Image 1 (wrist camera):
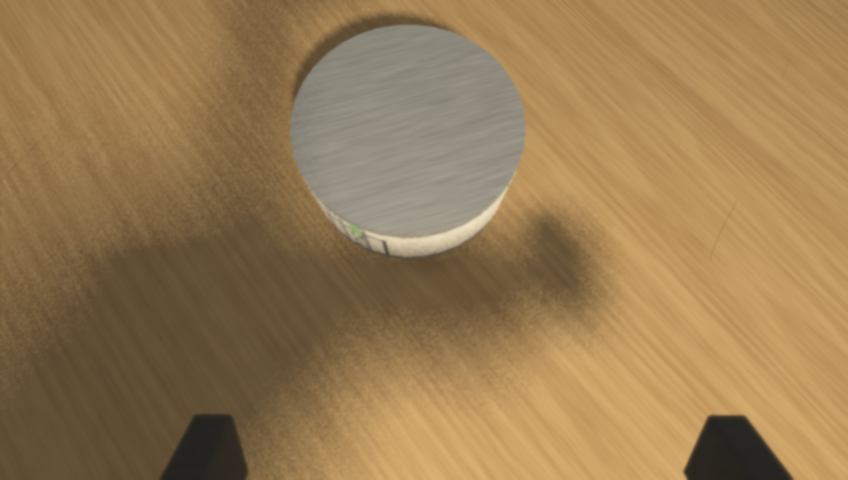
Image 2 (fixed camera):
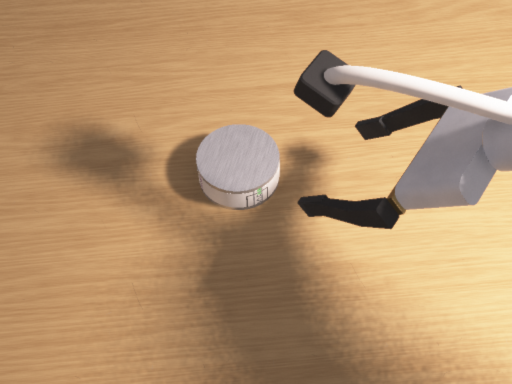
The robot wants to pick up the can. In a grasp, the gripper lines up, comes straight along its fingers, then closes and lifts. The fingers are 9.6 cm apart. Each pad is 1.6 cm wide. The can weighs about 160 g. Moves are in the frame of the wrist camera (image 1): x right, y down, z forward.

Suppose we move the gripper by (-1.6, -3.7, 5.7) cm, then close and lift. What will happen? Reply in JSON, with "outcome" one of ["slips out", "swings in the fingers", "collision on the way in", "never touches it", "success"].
{"outcome": "never touches it"}

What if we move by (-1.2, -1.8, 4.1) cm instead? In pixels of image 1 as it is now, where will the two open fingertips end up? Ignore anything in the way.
(256, 321) and (572, 322)

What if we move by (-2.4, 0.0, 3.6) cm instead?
(209, 388) and (538, 388)
